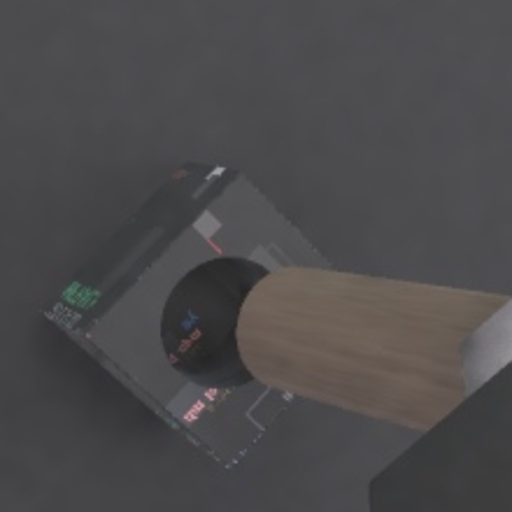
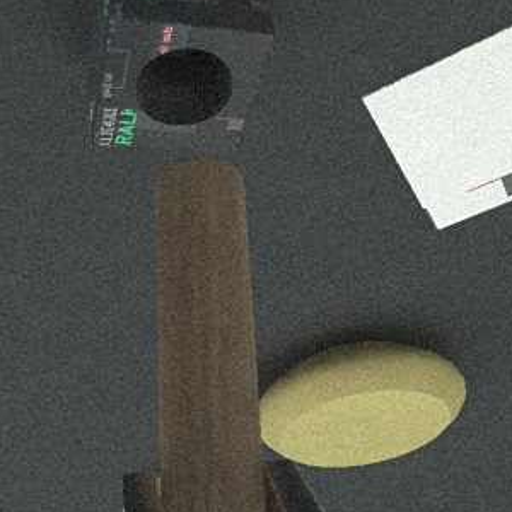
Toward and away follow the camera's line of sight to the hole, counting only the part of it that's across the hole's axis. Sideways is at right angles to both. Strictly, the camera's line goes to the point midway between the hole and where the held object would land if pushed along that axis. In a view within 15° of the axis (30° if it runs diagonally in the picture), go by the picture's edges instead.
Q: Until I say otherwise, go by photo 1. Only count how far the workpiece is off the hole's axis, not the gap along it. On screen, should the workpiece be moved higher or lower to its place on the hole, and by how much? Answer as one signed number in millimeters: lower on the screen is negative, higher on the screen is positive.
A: -4 mm
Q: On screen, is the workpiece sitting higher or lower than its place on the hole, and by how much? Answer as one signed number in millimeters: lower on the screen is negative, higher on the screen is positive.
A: +4 mm
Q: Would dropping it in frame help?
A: Yes
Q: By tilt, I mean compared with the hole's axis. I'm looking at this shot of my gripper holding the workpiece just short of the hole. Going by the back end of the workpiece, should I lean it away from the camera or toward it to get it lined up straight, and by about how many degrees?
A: Toward the camera, 5°
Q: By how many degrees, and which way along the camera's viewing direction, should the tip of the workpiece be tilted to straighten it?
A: 5° away from the camera
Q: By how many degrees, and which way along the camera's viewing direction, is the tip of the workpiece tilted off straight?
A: 5° toward the camera
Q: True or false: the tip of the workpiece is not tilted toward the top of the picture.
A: True
